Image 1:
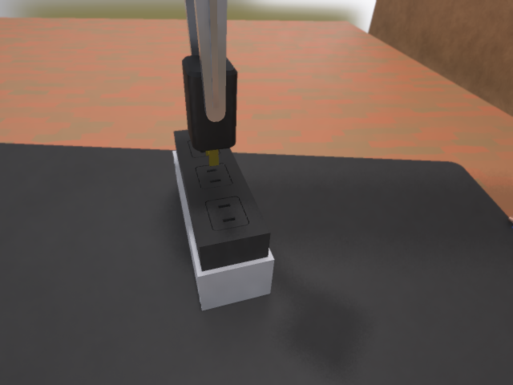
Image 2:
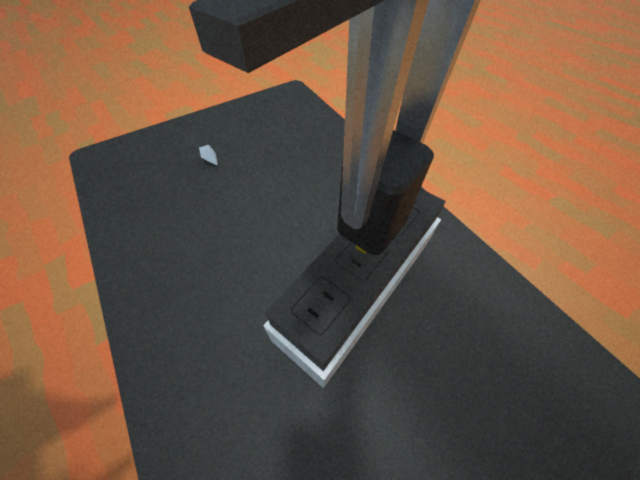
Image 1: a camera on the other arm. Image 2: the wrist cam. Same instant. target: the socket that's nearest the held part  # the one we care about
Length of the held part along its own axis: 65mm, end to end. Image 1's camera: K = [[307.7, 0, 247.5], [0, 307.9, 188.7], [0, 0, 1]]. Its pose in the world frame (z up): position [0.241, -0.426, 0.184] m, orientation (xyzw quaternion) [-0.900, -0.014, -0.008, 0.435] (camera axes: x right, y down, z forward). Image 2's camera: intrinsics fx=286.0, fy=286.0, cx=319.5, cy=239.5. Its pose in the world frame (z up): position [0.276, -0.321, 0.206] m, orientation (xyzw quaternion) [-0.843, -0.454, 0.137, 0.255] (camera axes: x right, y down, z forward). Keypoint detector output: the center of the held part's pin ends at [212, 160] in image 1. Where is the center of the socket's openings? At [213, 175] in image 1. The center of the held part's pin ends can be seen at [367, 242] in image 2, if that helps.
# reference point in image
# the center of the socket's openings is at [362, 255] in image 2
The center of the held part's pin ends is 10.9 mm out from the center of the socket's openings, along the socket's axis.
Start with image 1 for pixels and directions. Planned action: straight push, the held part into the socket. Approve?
Not yet. Move the held part 2.7 mm to the near side. Then guide it straight in.
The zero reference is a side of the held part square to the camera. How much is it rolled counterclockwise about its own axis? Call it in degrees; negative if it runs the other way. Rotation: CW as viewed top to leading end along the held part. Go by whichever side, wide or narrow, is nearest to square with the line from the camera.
10.2
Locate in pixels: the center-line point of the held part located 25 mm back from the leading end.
[210, 127]
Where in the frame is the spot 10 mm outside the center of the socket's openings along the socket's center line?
[212, 163]
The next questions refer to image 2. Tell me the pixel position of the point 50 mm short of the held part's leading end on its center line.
[382, 182]
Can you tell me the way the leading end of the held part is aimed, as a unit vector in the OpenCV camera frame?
[0.01, 0.53, 0.85]
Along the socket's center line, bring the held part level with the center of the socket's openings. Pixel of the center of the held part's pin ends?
[364, 252]
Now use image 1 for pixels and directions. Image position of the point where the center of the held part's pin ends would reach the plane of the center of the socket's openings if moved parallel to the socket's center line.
[212, 173]
